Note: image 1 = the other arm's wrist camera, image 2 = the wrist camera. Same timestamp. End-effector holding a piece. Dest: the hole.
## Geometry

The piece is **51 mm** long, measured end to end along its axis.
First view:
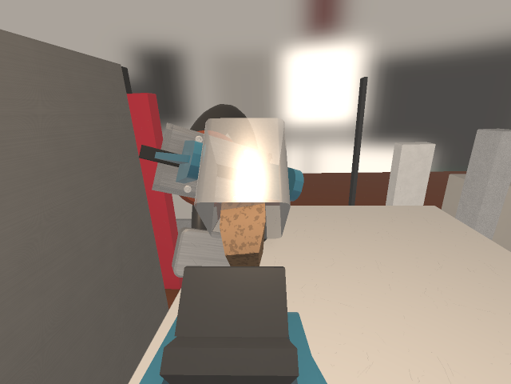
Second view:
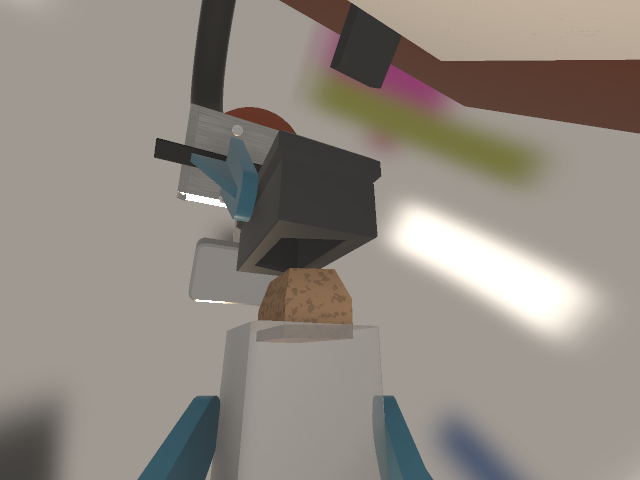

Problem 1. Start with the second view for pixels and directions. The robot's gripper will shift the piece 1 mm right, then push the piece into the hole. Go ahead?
Not yet. That move goes the wrong way. Shift the piece 1 mm left. Then slide it straight in.

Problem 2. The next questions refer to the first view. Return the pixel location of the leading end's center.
x=243, y=261

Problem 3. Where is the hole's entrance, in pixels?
x=240, y=280

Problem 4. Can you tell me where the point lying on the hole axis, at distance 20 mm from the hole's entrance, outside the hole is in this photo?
x=242, y=225

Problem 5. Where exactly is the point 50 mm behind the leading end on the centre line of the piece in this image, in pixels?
x=246, y=150

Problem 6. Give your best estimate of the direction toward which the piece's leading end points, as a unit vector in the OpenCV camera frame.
[-0.01, 0.88, -0.47]

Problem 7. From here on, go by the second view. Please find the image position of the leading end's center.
x=296, y=277

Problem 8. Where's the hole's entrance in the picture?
x=294, y=257

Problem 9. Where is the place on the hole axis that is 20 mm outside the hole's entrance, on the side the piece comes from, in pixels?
x=292, y=326

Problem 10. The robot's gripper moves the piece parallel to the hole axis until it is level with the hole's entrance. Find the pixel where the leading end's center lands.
x=297, y=257

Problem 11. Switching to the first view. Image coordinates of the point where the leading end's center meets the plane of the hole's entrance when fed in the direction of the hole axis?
x=243, y=280
